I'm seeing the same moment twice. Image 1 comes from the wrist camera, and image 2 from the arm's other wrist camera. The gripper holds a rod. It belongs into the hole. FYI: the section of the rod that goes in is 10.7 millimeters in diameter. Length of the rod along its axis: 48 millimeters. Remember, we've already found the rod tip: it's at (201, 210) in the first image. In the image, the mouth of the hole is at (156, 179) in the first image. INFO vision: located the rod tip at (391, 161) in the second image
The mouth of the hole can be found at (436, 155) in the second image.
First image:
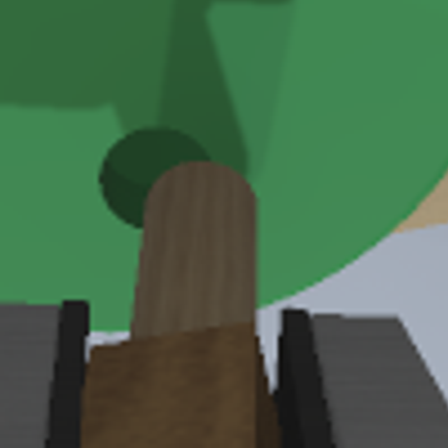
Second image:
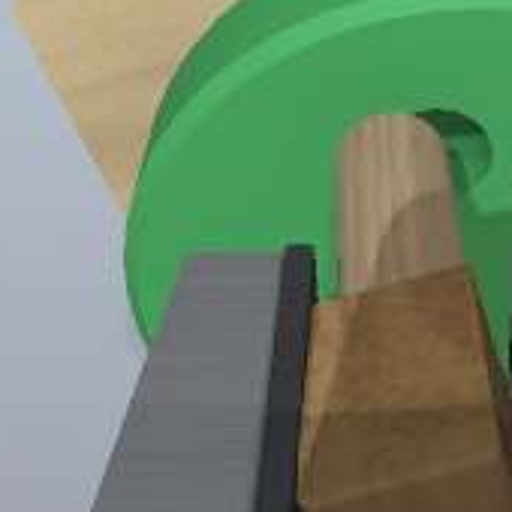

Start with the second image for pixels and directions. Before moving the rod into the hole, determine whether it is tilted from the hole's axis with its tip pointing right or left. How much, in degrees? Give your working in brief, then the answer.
Tip at (391, 161)
30 mm back along its center line: (410, 364)
If it were straight, that would be at (388, 393)
The difference has a component of 22.6 px right
At about 13.21 px/mm, that's 22.6 / 13.21 = 1.7 mm
Its back end leans asin(1.7 / 30) = 3° that way, so its tip points left
Answer: left, 3°

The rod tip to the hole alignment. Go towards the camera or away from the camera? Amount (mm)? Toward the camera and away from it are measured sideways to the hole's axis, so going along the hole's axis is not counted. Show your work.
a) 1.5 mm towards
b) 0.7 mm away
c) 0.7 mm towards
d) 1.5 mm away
The second image: tip at (391, 161), hole at (436, 155)
The first image: tip at (201, 210), hole at (156, 179)
Let g be the gap along the axis, d the offset away from the second image's camera, and s the offset to the right in the second image
s ≈ -4.3 mm
In the second image it looks 0.5 mm out along the axis: 0.59 g + 0.81 d + 0.02 s = 0.5
In the first image it looks 2.9 mm out along the axis: 0.42 g - 0.91 d - 0.05 s = 2.9
Solving: g = 3.1 mm, d = -1.5 mm
Answer: d

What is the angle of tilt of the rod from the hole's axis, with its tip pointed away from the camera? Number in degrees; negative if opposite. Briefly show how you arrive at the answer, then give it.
If it were straight, the rod would be seen about 36° from end-on
It's seen about 31° from end-on
Its back end leans 36 - 31 = 5° towards the camera, so its tip points away from the camera
Answer: +5
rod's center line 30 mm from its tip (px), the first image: (189, 414)
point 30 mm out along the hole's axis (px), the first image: (157, 342)
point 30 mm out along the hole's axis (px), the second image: (443, 377)
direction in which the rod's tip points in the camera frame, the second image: [-0.13, -0.54, 0.83]
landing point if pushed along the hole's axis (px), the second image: (392, 142)
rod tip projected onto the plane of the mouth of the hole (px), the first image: (200, 196)

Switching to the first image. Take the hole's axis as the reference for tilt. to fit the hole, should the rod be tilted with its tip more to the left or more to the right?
left

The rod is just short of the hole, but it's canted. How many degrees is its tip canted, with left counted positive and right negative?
-4°
